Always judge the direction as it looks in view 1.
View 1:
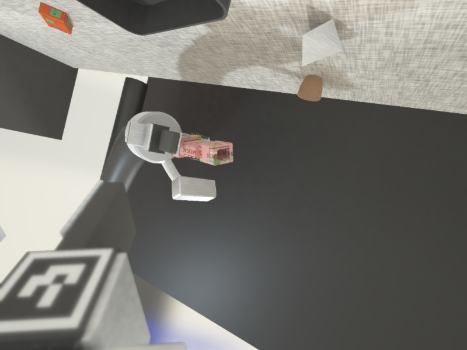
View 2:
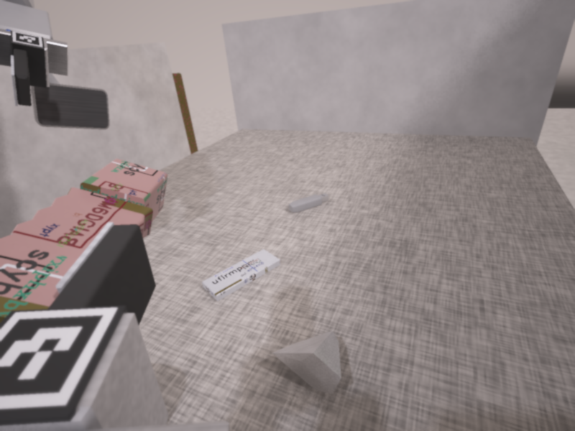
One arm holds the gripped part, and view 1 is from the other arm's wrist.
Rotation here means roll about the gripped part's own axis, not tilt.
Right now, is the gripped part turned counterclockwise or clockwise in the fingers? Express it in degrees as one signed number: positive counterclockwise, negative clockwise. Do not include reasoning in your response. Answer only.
18
